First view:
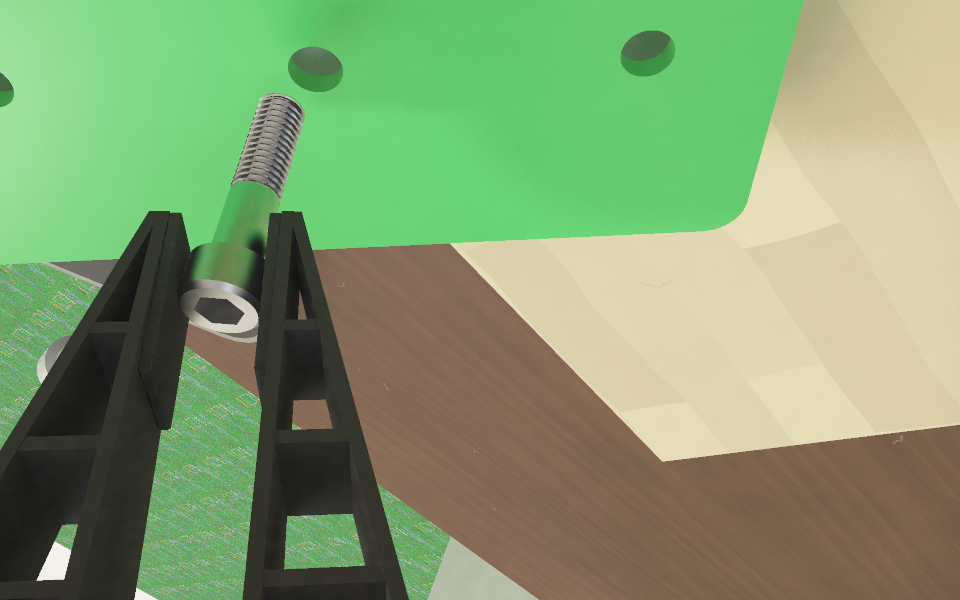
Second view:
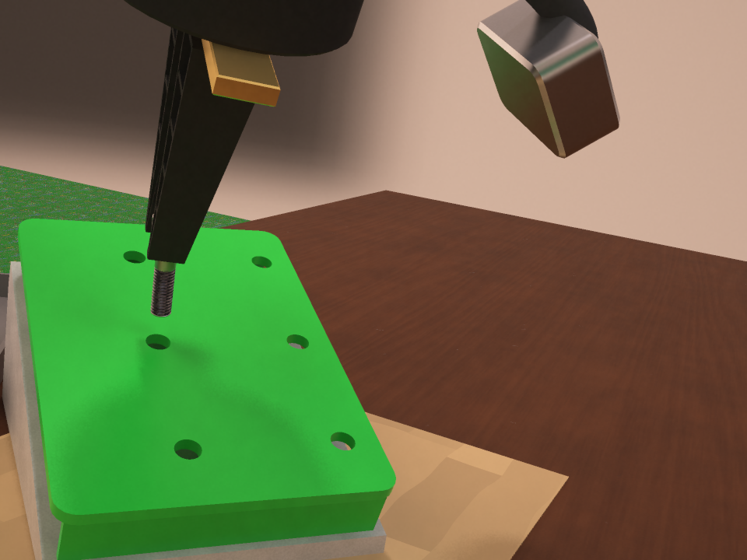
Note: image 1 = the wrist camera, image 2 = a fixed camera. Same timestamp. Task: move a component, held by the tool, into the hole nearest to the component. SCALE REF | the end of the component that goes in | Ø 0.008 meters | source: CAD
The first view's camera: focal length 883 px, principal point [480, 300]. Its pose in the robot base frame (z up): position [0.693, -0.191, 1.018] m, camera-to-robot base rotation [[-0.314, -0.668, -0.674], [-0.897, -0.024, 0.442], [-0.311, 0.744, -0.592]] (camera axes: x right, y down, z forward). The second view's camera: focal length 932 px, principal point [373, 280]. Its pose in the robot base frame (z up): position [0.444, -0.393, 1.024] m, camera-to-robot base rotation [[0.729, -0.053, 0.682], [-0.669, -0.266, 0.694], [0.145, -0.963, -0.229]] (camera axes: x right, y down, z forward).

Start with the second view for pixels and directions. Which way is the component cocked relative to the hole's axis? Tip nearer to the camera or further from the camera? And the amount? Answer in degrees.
6 degrees nearer

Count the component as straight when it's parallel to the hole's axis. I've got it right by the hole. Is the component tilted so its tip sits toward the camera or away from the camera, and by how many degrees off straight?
Tip toward the camera, 6°

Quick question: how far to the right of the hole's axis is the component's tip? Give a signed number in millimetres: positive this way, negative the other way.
-1.3

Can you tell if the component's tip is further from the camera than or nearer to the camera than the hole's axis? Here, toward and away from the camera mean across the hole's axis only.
further

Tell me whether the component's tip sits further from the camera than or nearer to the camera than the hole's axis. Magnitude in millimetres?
4.5 mm further

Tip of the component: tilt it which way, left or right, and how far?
5° to the left

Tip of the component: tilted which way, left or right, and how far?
5° to the right

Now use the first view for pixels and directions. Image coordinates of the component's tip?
[282, 110]

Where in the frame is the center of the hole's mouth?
[315, 69]

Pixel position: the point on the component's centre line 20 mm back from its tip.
[253, 200]

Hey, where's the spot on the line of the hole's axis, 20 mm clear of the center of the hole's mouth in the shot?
[305, 147]

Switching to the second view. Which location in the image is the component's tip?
[160, 312]

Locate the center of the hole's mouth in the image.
[158, 341]

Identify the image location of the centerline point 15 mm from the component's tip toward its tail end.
[164, 277]

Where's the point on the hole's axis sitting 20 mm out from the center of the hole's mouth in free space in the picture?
[166, 299]

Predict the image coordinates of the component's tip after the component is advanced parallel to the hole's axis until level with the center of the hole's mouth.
[156, 334]

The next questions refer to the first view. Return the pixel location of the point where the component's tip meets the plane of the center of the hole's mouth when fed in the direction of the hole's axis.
[288, 71]
